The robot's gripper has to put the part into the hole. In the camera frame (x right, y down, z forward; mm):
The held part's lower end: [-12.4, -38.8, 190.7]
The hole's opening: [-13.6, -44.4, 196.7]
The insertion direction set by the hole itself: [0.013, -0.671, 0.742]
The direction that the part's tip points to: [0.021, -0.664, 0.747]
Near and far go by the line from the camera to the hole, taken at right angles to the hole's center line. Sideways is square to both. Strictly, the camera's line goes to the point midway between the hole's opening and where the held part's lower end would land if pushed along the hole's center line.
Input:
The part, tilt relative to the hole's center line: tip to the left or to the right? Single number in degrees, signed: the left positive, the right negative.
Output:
-1

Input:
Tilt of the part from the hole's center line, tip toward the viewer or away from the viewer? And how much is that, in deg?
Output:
0 degrees

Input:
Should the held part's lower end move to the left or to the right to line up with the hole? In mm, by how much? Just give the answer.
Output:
left, 1.4 mm
